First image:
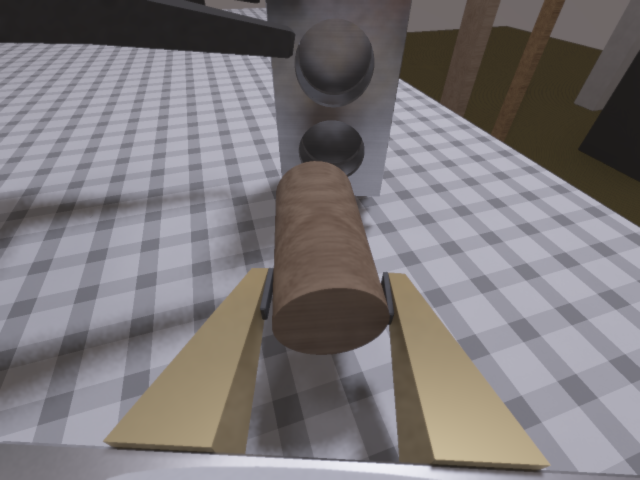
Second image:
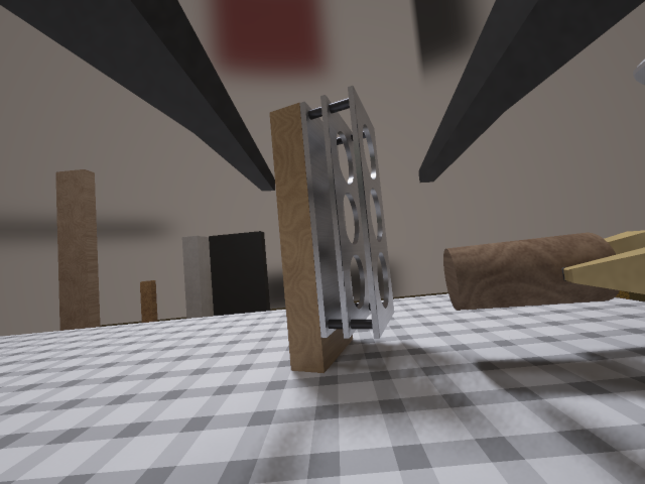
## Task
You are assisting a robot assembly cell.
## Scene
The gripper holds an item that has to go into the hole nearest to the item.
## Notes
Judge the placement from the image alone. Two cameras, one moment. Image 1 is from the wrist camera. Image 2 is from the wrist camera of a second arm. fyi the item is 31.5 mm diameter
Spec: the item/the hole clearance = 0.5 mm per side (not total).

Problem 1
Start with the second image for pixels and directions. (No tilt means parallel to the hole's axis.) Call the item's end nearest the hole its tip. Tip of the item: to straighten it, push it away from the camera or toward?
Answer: Away
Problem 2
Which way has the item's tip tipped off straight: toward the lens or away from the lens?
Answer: Toward the lens, by 7.3°.
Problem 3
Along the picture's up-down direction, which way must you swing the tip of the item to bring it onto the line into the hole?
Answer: Upward
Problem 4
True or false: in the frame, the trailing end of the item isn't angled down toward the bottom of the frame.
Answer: True
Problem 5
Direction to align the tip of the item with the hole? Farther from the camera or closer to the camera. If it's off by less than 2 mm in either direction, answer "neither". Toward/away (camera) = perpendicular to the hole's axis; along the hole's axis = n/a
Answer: farther
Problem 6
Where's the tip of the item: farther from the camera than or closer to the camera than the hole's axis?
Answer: closer
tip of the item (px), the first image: (314, 195)
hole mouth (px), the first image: (331, 153)
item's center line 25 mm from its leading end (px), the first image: (319, 235)
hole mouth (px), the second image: (383, 279)
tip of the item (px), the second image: (450, 278)
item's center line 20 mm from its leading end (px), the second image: (493, 275)
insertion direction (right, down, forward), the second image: [-0.93, 0.11, 0.36]
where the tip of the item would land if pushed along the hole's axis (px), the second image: (381, 282)
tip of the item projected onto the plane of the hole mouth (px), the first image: (318, 153)
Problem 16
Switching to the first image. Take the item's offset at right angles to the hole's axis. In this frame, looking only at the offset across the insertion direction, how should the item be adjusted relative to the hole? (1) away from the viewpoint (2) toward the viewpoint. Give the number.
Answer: 2
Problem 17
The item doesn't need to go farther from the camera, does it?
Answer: No, it doesn't.
